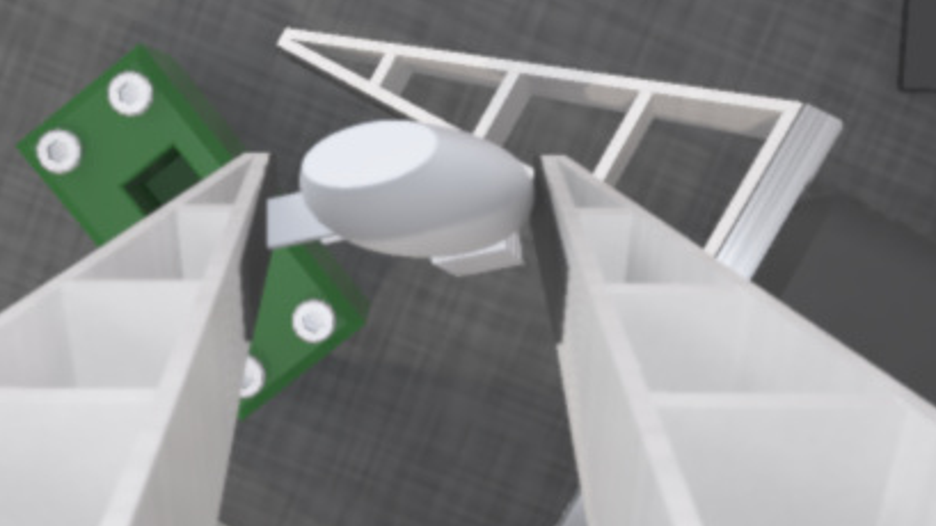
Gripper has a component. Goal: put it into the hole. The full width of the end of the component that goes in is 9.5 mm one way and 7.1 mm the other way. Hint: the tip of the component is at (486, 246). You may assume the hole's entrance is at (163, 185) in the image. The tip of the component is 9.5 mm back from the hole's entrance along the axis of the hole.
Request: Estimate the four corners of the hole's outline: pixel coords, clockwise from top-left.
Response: (121, 186), (173, 144), (205, 184), (153, 226)
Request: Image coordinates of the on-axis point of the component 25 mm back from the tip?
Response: (454, 221)
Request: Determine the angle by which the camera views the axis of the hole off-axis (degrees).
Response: 12
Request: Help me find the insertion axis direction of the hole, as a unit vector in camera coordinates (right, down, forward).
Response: [0.00, -0.09, 1.00]
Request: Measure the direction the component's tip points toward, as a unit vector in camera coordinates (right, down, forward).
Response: [0.22, 0.11, 0.97]
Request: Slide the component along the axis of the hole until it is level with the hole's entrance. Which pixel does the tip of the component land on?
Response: (482, 240)
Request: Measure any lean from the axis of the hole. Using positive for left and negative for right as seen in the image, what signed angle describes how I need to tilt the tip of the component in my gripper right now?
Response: 13°
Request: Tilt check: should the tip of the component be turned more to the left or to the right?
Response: left
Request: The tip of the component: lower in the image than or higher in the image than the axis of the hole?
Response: lower
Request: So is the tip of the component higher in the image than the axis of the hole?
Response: no
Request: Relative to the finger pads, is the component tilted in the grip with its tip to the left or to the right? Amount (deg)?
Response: 13° right
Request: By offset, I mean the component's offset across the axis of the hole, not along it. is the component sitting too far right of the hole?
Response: yes
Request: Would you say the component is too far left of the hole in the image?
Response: No
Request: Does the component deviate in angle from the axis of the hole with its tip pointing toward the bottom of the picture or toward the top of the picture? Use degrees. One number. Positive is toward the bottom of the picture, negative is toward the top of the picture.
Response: 12
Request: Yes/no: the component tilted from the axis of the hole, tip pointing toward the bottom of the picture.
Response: yes
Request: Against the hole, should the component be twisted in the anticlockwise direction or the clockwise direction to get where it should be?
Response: anticlockwise
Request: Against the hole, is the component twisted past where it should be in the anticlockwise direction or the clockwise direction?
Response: clockwise
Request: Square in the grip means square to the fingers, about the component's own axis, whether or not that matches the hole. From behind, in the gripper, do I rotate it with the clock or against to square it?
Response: with
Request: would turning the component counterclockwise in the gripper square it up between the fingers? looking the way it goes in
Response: no
